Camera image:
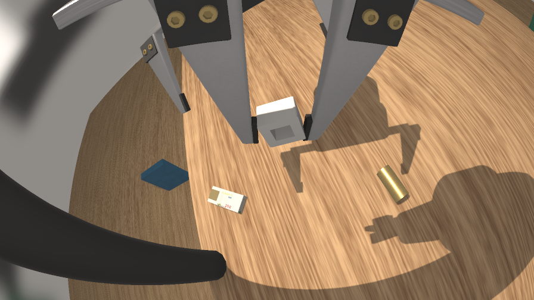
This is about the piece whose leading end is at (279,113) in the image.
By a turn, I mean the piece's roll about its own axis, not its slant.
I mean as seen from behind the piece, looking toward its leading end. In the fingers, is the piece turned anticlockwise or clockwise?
anticlockwise
